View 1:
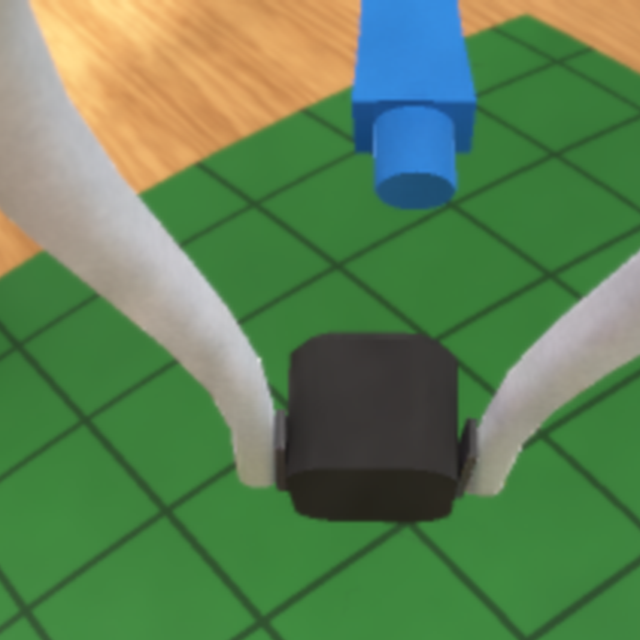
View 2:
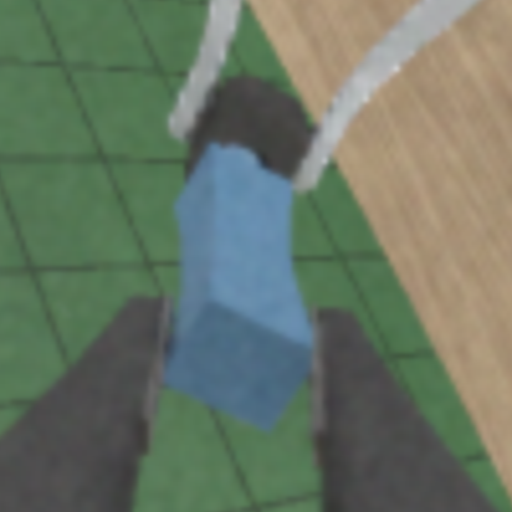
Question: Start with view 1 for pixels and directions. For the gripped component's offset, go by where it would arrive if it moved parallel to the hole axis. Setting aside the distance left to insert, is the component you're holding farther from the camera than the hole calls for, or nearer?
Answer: Nearer
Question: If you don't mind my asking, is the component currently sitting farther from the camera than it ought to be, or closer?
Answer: closer
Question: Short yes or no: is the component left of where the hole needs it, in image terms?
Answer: No
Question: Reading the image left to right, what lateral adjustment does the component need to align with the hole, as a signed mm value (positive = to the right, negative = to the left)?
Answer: -5.6 mm
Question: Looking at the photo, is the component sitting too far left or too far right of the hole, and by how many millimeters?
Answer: Too far right, 5.6 mm
